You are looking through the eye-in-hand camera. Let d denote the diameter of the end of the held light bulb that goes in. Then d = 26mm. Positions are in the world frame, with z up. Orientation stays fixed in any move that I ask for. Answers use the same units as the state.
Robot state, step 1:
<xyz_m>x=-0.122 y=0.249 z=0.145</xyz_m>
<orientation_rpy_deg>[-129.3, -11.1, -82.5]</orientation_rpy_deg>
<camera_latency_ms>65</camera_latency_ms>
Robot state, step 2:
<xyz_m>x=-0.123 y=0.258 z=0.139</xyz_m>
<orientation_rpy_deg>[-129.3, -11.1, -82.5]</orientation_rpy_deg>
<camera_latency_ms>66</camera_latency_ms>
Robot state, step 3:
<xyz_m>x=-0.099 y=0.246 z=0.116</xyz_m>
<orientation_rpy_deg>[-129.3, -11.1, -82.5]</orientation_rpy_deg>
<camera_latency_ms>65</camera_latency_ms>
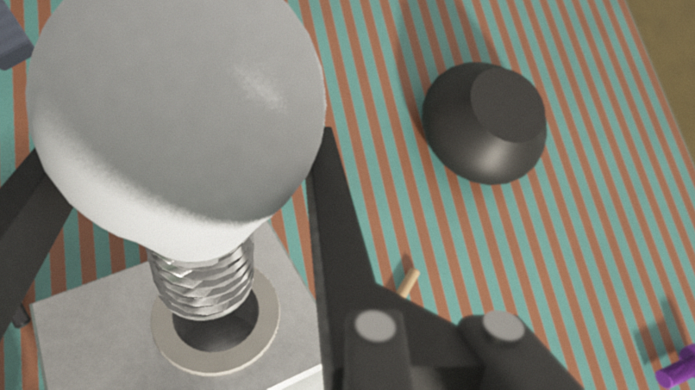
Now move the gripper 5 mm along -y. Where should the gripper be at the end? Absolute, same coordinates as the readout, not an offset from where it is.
x=-0.099 y=0.241 z=0.116
